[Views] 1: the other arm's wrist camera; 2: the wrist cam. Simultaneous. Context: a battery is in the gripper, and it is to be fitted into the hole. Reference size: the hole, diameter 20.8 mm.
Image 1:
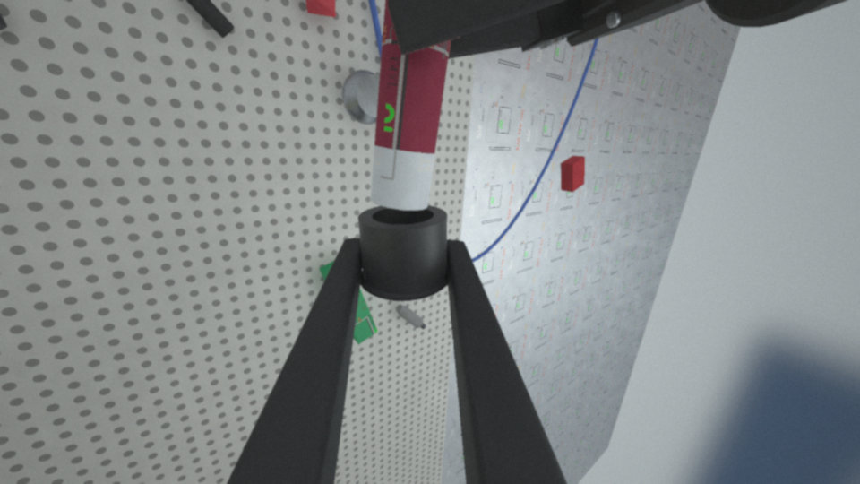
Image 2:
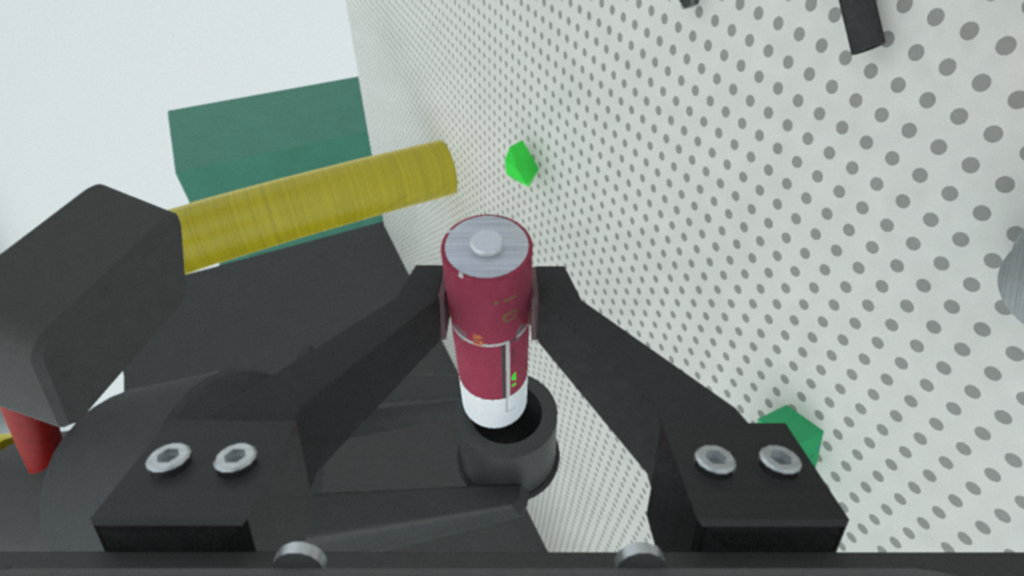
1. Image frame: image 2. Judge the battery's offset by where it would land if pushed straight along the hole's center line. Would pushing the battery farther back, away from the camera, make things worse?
Yes
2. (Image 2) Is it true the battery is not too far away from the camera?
No
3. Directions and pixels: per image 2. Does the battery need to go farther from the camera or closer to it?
Closer to the camera, by 1.6 mm.
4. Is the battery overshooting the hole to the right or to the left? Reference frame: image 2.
left
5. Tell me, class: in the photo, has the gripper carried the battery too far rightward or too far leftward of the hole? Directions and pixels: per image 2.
It has carried it too far leftward.
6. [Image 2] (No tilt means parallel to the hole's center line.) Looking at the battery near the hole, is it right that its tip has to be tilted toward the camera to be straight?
Yes
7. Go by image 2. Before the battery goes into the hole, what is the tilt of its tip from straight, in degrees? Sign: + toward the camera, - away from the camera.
-8.6°
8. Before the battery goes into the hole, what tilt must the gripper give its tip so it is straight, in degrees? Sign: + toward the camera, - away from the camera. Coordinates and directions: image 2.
+8.6°
